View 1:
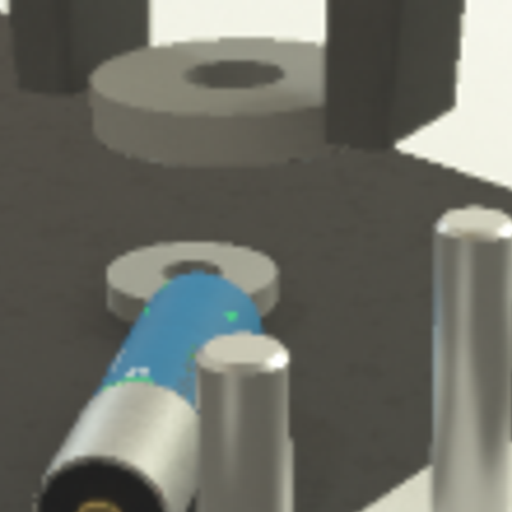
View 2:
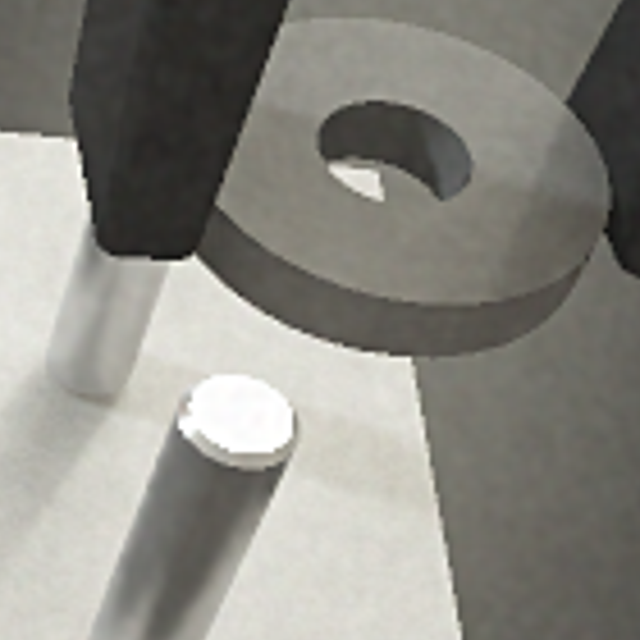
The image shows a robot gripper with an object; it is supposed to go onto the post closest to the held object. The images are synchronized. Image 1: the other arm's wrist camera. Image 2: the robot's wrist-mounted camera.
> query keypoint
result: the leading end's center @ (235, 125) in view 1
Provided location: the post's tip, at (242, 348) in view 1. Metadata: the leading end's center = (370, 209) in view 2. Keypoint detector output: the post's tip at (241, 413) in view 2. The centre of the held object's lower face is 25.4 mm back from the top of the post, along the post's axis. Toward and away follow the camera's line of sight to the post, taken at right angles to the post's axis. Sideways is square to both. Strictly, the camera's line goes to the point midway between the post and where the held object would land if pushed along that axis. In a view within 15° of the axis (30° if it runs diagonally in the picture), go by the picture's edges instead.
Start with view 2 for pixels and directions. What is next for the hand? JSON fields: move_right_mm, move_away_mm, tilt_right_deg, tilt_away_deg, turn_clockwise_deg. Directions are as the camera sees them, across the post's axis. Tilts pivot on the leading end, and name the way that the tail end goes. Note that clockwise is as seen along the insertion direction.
{"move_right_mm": -2.5, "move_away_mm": 2.1, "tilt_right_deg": 1, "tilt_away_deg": 0, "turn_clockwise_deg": 0}
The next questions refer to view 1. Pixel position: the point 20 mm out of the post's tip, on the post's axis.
(240, 166)
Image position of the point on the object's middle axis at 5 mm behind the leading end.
(234, 76)
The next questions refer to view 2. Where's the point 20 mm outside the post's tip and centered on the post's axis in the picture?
(319, 233)
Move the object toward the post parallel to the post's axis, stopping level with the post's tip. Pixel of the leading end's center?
(264, 443)
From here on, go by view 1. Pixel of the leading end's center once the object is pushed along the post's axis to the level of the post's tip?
(238, 360)
